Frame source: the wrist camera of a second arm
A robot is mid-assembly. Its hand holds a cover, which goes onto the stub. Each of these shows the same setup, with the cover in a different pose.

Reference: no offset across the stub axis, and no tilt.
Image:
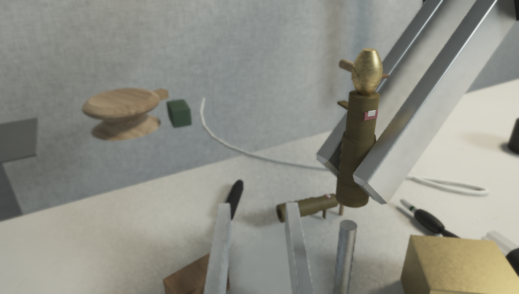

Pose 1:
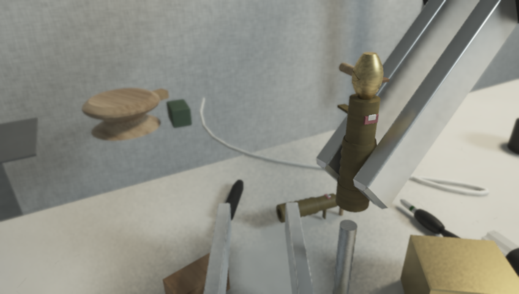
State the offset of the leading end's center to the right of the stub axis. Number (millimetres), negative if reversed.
0.3
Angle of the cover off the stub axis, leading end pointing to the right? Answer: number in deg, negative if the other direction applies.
0.0
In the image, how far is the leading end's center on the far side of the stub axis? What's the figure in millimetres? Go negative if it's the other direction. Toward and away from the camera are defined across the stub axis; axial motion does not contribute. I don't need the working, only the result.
-1.5
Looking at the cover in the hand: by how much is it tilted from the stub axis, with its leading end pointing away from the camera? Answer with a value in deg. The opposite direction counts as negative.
0.0

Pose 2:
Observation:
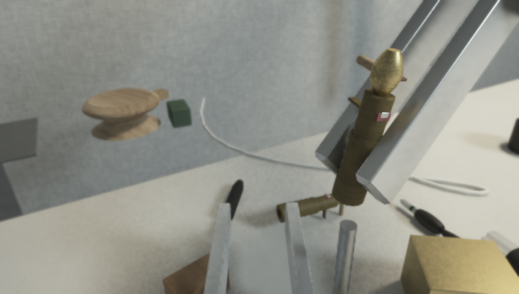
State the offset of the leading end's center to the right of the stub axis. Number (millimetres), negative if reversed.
-1.4
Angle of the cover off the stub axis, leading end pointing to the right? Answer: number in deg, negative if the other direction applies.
-8.8
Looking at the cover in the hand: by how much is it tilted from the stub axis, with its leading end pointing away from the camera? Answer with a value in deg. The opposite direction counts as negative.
1.1

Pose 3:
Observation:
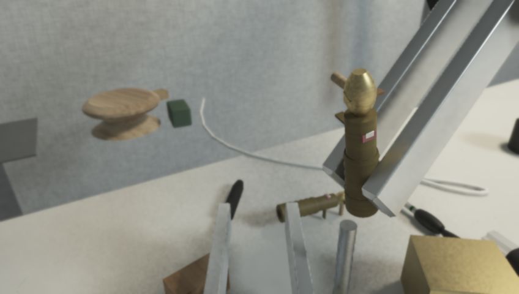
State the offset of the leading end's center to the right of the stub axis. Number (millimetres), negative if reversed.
3.6
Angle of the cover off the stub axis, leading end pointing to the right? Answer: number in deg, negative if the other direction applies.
6.0
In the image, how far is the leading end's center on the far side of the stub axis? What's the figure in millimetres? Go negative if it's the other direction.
-0.9
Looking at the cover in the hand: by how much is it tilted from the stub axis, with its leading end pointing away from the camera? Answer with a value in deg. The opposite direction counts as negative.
13.0

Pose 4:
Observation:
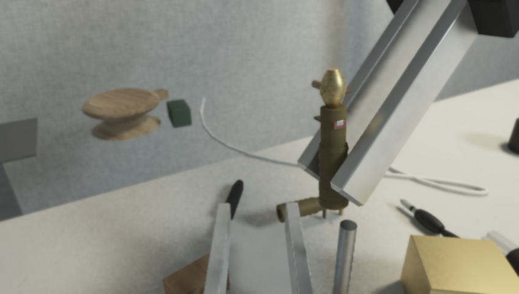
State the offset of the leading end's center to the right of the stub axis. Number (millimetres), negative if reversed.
-6.1
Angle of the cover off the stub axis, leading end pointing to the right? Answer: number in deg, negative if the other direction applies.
5.0
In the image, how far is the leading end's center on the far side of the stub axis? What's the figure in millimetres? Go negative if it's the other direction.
8.4
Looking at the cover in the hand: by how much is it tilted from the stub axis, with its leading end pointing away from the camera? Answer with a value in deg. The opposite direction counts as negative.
-4.8

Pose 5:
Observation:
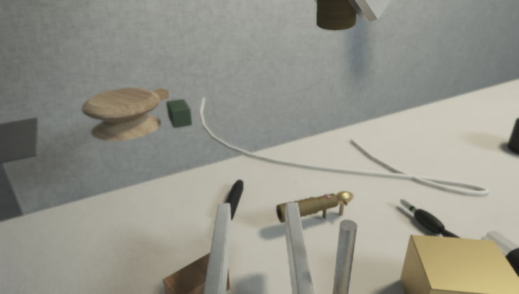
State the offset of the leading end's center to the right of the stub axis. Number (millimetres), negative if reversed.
-10.0
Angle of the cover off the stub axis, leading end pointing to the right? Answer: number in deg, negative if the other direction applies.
0.3
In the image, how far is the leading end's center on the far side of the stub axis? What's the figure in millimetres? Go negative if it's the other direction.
4.4
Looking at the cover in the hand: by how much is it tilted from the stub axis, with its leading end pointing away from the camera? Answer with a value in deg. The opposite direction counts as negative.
10.6

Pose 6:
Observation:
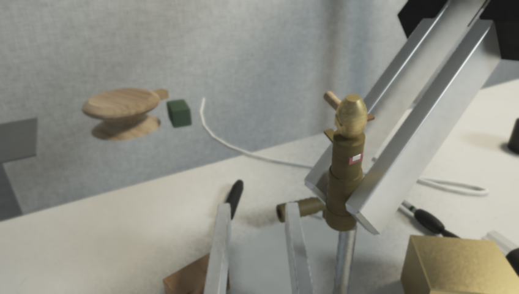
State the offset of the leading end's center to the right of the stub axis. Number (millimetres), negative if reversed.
-2.8
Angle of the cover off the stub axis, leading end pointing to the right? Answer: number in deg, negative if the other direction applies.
0.0
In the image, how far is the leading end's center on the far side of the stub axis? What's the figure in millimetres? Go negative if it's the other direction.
-1.8
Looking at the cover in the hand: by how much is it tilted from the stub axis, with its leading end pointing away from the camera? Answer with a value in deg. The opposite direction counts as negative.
14.2

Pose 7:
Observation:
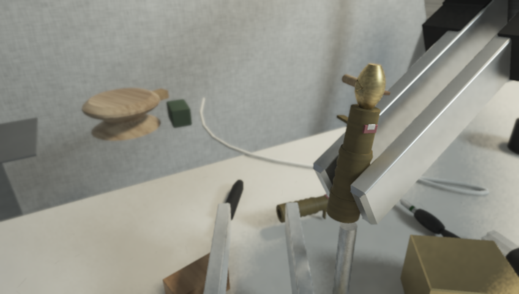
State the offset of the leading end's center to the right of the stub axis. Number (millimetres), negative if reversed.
-2.4
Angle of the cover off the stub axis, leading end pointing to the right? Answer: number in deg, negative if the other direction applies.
-5.0
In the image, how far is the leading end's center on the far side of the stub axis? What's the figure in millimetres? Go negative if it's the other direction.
-4.5
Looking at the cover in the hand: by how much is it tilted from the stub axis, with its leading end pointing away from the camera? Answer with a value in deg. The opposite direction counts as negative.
-6.7
